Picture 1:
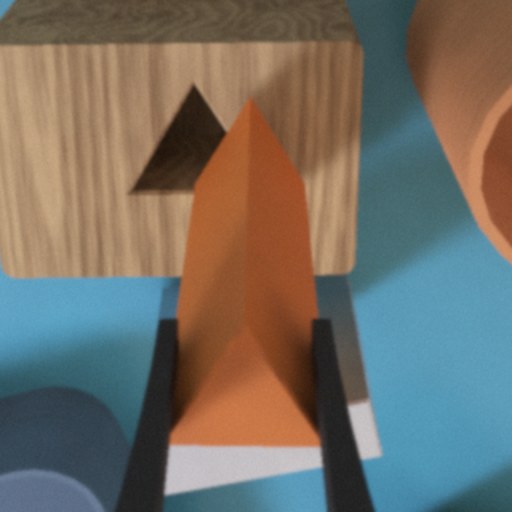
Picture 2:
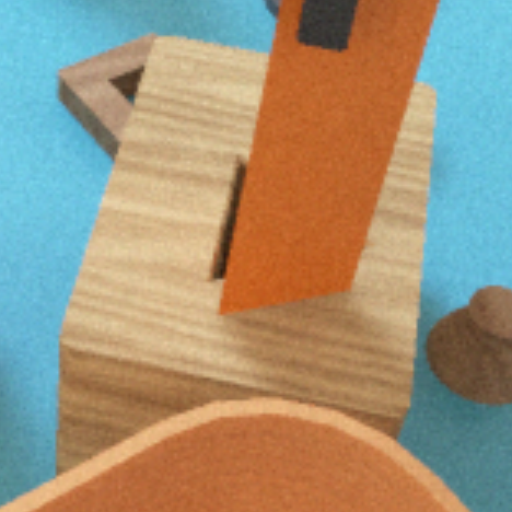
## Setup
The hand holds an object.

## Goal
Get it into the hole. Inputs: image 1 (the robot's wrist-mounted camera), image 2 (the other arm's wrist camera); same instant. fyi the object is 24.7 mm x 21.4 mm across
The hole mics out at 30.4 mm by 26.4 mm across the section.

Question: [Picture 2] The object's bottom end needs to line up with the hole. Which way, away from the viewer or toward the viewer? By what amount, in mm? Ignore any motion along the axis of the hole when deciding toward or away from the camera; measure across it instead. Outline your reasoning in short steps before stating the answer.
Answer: Picture 2: tip at [269, 273], hole at [274, 225]
Picture 1: tip at [250, 154], hole at [196, 157]
Let g be the gap along the axis, d the offset away from picture 2's camera, and s the offset to the right in picture 2
s ≈ 0.9 mm
In picture 2 it looks -8.5 mm out along the axis: 0.68 g + 0.73 d = -8.5
In picture 1 it looks 11.7 mm across the axis (right is positive): -0.99 d - 0.12 s = 11.7
Solving: g = 0.3 mm, d = -11.9 mm
=> 11.9 mm away
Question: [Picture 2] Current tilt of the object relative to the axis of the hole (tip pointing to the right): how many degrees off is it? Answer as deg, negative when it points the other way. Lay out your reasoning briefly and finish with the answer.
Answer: Tip at [269, 273]
30 mm back along its center line: [298, 152]
If it were straight, that would be at [294, 153]
The difference has a component of 3.3 px to the right
At about 6.33 px/mm, that's 3.3 / 6.33 = 0.5 mm
Its rear end leans asin(0.5 / 30) = 1° that way, so its tip points to the left
=> -1
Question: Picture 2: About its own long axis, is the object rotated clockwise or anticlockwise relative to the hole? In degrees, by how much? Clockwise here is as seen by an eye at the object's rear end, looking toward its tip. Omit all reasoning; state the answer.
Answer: 1 degree clockwise
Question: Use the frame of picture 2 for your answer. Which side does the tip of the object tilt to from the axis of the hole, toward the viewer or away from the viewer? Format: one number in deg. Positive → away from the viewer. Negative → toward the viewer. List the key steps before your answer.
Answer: Tip at [269, 273]
30 mm back along its center line: [298, 152]
If it were straight, that would be at [294, 153]
The difference has a component of 2.2 px away from the viewer
At about 4.37 px/mm, that's 2.2 / 4.37 = 0.5 mm
Its rear end leans asin(0.5 / 30) = 1° that way, so its tip points toward the viewer
=> -1
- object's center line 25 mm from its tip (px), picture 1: [248, 211]
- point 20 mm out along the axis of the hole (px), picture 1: [191, 203]
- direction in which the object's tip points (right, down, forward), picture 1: [0.02, -0.37, 0.93]
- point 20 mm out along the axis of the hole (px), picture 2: [290, 147]
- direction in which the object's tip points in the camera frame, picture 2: [-0.07, 0.70, 0.71]
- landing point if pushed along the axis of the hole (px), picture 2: [268, 275]
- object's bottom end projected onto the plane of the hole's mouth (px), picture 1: [250, 153]
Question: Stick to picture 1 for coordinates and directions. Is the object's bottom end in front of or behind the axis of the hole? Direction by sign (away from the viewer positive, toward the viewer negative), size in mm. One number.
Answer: -1.5
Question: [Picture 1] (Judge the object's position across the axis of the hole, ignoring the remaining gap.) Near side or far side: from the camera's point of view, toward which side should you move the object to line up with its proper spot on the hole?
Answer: Far side
